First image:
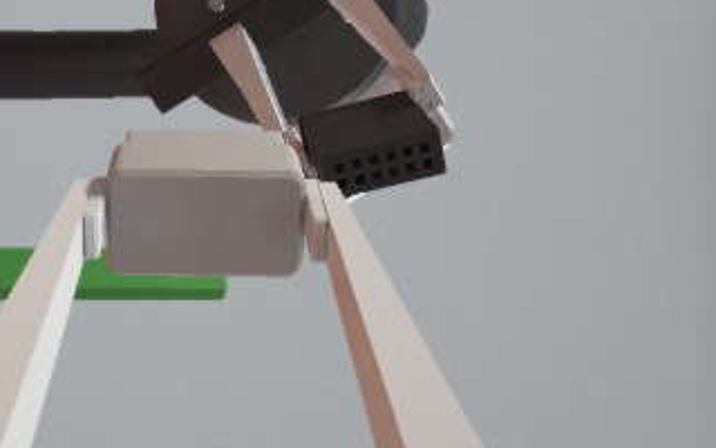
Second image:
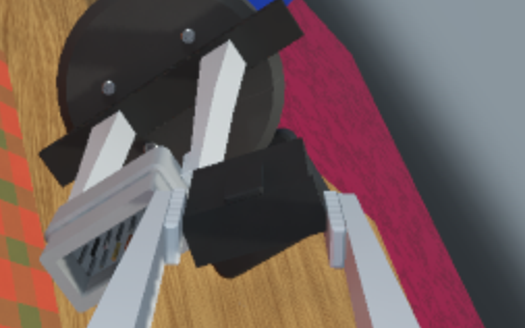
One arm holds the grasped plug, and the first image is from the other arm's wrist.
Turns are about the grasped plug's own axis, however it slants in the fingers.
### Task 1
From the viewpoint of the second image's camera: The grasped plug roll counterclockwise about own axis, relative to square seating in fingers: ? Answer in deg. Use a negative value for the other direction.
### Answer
19
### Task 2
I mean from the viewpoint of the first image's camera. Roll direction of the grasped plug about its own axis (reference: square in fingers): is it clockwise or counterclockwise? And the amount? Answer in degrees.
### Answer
19 degrees clockwise
